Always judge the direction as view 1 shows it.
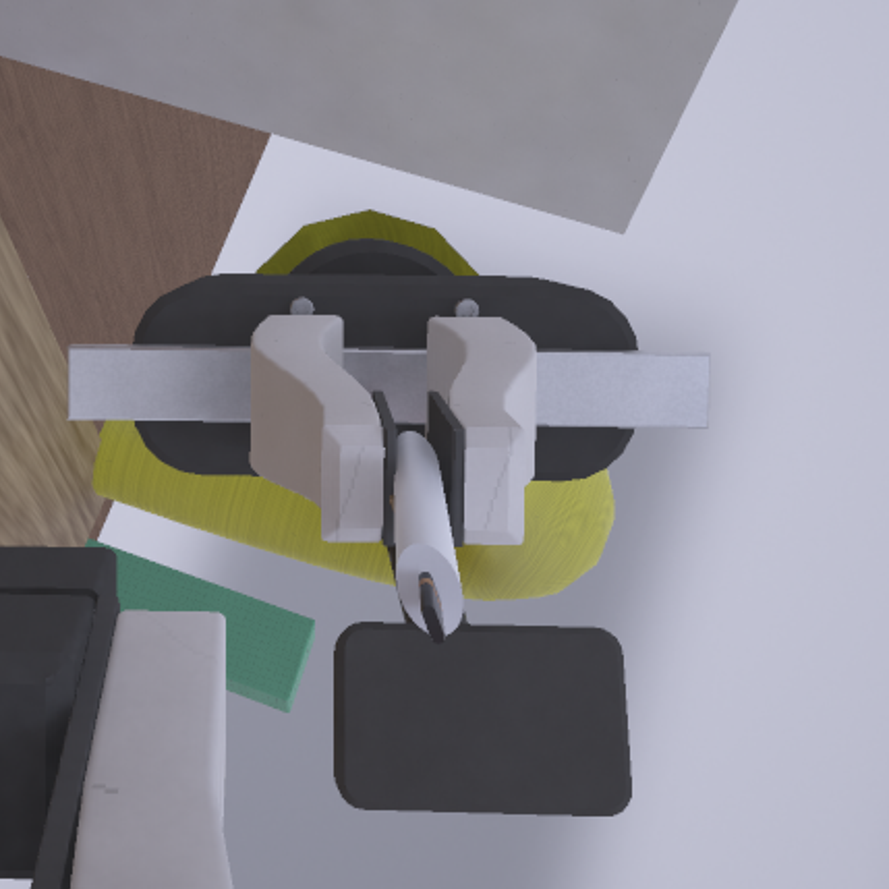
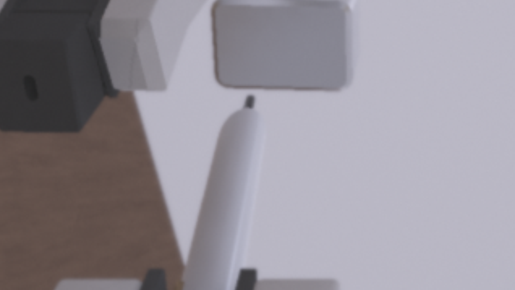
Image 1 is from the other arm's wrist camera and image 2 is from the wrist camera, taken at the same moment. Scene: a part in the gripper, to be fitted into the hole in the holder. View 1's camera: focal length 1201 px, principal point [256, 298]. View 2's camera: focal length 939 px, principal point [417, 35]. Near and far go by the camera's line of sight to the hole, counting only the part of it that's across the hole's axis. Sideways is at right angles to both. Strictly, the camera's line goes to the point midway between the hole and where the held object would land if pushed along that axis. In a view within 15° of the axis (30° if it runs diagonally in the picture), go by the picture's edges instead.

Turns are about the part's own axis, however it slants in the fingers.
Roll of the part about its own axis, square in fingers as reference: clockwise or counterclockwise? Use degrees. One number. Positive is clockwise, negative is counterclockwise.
-21

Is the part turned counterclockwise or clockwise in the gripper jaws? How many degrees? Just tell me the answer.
Counterclockwise, 21°
